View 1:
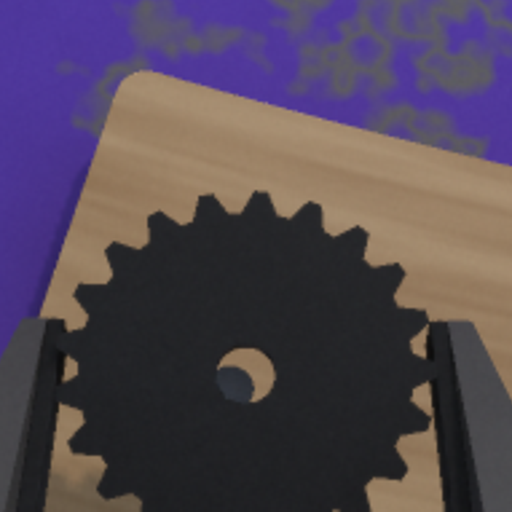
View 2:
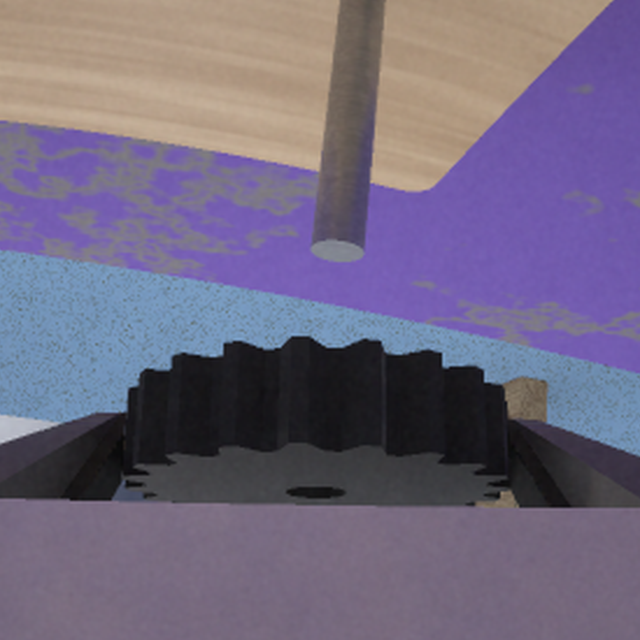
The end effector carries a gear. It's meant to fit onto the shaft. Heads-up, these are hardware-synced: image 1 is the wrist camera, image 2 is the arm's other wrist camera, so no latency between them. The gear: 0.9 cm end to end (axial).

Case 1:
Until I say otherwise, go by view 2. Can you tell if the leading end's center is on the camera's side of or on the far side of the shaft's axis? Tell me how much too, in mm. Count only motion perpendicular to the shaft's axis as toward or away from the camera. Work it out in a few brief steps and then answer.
Leading end at (317, 408), shaft at (337, 251)
Gap along the axis ≈ 17.9 mm
Pushed straight on, it lands at (333, 249)
Its miss has a component of 1.4 px towards the camera
Scale that way ≈ 3.62 px/mm
Offset = 1.4 / 3.62 = 0.4 mm
Answer: 0.4 mm to the camera's side

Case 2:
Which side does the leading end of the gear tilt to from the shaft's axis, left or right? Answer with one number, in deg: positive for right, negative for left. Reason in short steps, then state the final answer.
Leading end at (317, 408)
10 mm back along its center line: (316, 503)
If it were straight, that would be at (308, 504)
The difference has a component of 8.0 px right
At about 9.92 px/mm, that's 8.0 / 9.92 = 0.8 mm
Its rear end leans asin(0.8 / 10) = 5° that way, so its leading end points left
Answer: -5

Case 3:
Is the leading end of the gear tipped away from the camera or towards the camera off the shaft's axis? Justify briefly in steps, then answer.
If it were straight, the gear would be seen about 78° from end-on
It's seen about 73° from end-on
Its rear end leans 78 - 73 = 5° towards the camera, so its leading end points away from the camera
Answer: away

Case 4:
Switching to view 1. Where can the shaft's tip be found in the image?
(229, 388)

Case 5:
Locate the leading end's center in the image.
(245, 375)

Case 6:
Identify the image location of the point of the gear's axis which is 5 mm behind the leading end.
(245, 374)

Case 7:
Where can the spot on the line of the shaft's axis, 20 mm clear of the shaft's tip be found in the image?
(243, 369)

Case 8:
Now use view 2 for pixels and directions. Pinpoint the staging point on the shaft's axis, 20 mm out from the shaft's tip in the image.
(319, 429)

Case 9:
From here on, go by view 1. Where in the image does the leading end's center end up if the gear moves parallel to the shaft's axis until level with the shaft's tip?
(233, 391)

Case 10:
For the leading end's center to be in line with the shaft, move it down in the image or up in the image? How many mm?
0.4 mm up
